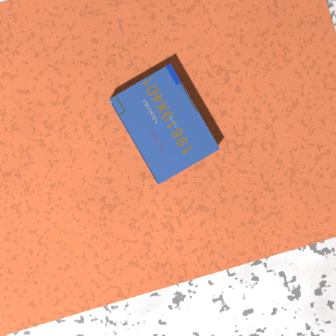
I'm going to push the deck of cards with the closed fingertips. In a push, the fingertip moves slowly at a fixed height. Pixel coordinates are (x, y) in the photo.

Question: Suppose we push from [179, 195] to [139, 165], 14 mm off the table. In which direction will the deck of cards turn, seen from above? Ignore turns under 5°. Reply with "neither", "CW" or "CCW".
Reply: CW
